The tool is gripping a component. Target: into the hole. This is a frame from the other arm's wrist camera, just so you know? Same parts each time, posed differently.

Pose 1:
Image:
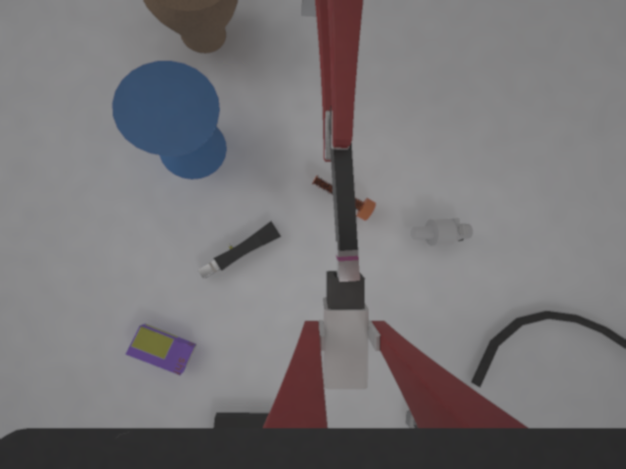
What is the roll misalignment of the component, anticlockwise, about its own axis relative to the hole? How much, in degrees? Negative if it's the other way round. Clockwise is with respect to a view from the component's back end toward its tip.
0

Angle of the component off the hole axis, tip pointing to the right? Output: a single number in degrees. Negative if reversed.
4

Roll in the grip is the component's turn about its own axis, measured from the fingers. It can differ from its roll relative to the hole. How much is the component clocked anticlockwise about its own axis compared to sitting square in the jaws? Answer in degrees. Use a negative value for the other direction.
-4

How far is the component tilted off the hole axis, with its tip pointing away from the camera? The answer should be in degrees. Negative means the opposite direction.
-1

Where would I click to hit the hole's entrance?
(344, 274)

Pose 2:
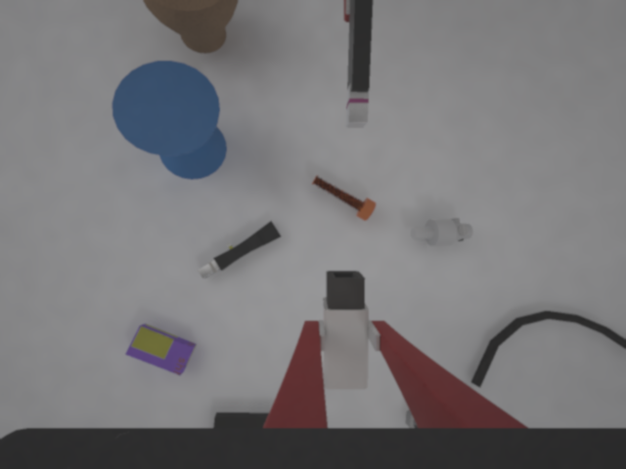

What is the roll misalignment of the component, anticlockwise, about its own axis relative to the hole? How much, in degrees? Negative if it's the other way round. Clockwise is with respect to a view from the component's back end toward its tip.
0

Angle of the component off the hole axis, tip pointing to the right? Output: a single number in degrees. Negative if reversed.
-2

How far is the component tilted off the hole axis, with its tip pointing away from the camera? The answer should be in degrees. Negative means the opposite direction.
6

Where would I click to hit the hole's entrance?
(344, 274)

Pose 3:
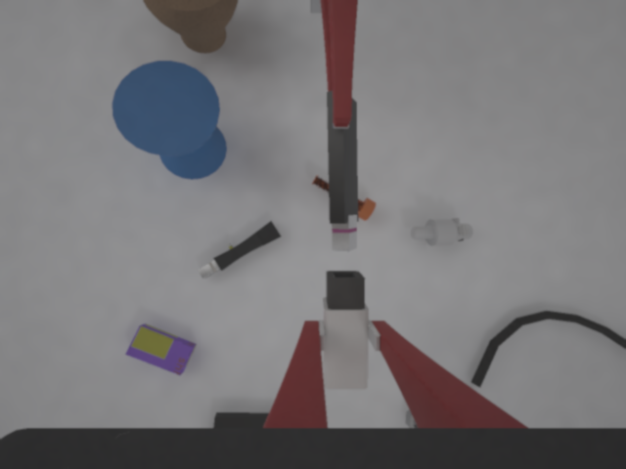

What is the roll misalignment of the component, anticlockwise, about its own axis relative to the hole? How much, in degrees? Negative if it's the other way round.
-27

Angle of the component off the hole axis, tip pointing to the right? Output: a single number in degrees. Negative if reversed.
1

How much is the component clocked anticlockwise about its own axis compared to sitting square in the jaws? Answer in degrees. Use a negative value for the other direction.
-27

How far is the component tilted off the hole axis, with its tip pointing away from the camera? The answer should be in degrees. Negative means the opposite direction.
2

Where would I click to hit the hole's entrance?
(344, 274)

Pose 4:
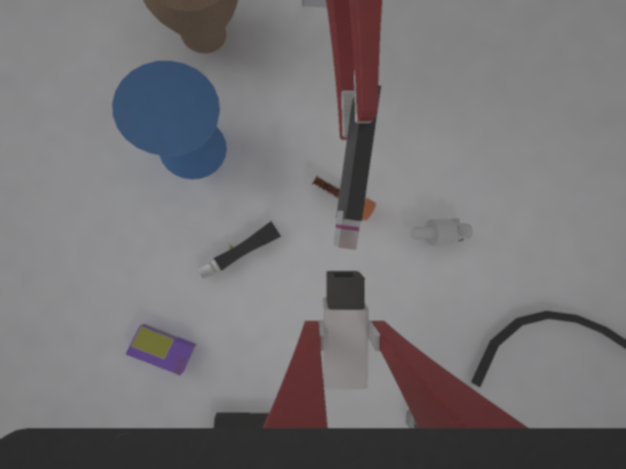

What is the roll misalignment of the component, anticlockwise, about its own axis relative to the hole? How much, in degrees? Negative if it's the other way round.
8

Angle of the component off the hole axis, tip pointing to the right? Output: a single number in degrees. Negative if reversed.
-8

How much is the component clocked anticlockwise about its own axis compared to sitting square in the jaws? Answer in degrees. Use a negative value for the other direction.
0

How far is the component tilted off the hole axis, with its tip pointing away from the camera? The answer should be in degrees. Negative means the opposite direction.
-1

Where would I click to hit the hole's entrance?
(344, 274)

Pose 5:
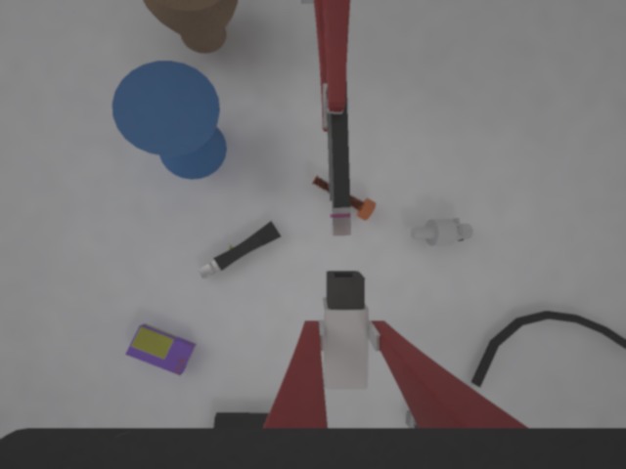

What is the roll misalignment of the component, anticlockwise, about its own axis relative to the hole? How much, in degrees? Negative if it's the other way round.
2

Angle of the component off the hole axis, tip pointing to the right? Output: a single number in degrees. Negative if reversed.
2

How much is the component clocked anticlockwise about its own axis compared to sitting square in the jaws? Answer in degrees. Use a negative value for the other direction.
0

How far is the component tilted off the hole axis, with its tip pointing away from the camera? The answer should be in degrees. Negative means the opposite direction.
1

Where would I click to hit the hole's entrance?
(344, 274)

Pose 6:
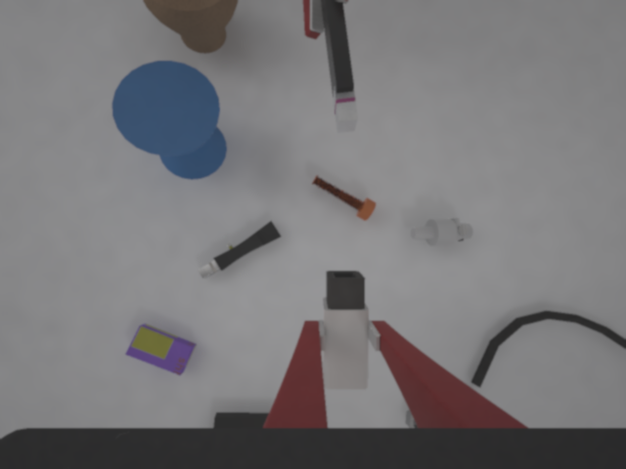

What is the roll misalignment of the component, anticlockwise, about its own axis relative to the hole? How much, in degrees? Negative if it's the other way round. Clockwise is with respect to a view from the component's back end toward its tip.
-1

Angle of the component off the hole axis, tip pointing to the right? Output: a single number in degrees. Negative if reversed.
7

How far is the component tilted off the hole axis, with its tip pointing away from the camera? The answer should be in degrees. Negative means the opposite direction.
-8

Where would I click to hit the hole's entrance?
(344, 274)

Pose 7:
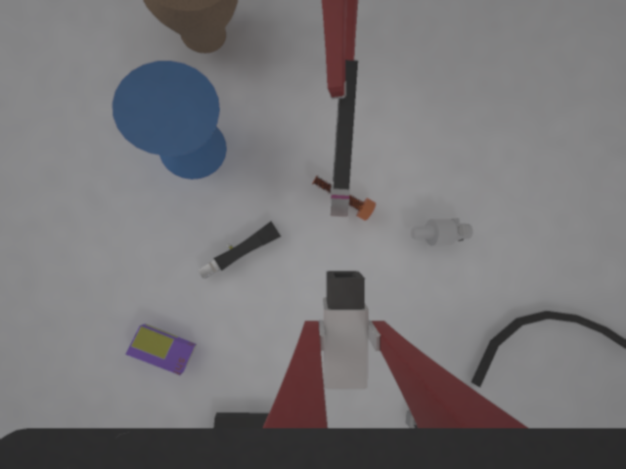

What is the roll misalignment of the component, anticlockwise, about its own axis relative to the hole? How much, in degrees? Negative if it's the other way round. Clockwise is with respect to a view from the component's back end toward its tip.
-1

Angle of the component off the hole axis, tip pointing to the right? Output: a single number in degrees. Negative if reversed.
-4

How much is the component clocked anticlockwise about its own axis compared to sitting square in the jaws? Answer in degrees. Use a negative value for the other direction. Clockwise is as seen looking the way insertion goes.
13

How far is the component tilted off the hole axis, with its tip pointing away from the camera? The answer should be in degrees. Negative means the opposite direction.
0

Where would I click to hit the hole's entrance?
(344, 274)
